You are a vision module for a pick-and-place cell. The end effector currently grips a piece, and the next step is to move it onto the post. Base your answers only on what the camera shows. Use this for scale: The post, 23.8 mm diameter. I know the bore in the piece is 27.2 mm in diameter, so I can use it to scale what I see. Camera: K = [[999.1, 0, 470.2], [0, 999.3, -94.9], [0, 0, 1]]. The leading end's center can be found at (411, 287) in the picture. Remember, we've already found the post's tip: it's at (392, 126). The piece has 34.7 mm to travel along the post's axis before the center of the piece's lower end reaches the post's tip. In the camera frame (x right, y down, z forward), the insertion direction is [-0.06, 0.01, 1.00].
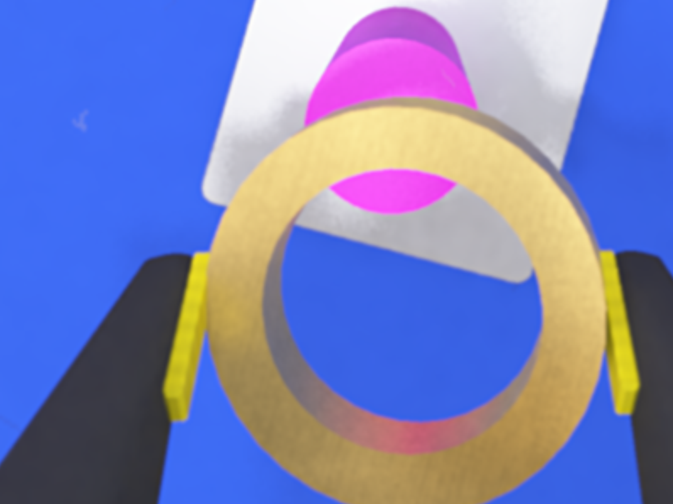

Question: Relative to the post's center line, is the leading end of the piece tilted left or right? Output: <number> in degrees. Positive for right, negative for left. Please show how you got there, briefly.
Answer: Leading end at (411, 287)
10 mm back along its center line: (391, 329)
If it were straight, that would be at (411, 327)
The difference has a component of 19.5 px left
At about 10.98 px/mm, that's 19.5 / 10.98 = 1.8 mm
Its rear end leans asin(1.8 / 10) = 10° that way, so its leading end points right
Answer: 10
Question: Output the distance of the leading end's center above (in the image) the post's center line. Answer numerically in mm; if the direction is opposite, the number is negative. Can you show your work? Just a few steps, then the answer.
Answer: Leading end at (411, 287), post at (392, 126)
Gap along the axis ≈ 34.7 mm
Pushed straight on, it lands at (411, 193)
Its miss has a component of 67.7 px toward the bottom of the picture
Scale that way ≈ 7.38 px/mm
Offset = 67.7 / 7.38 = 9.2 mm
Answer: -9.2
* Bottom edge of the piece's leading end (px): (411, 479)
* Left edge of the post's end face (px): (304, 127)
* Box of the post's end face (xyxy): [305, 39, 478, 213]
